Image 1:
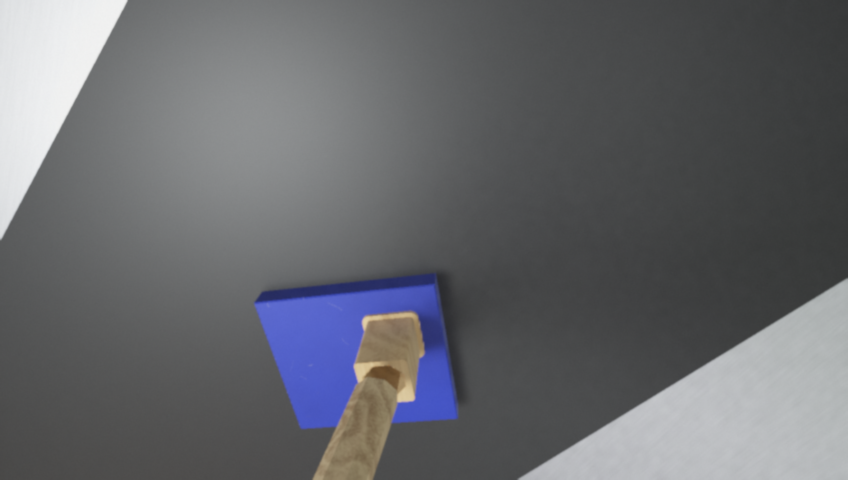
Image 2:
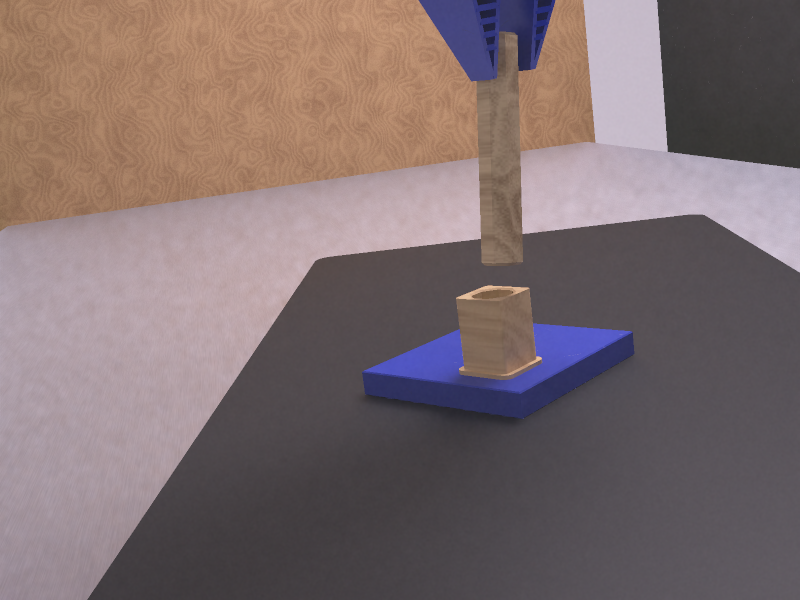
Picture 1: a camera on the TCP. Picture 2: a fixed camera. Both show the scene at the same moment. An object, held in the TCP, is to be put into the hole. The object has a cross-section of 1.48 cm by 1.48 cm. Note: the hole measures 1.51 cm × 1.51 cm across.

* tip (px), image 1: (377,391)
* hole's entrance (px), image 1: (384,382)
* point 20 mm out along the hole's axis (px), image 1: (376,424)
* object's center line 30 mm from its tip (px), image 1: (348,466)
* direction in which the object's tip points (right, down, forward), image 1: [0.20, -0.45, 0.87]
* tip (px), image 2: (502,264)
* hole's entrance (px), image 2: (492,293)
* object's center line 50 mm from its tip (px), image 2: (498,124)
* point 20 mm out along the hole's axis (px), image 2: (486,239)
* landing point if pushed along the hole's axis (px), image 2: (505,294)
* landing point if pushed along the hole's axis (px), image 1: (382,370)

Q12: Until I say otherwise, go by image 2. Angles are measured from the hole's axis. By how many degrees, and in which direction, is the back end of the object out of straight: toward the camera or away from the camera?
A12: 7°, away from the camera

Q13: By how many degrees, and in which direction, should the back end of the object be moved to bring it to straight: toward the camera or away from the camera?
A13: 7°, toward the camera

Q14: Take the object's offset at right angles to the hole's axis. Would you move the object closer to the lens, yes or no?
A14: No

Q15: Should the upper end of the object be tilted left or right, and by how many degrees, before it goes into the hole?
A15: Left, 5 degrees

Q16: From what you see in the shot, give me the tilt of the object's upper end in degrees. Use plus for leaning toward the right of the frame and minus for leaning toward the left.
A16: 5°
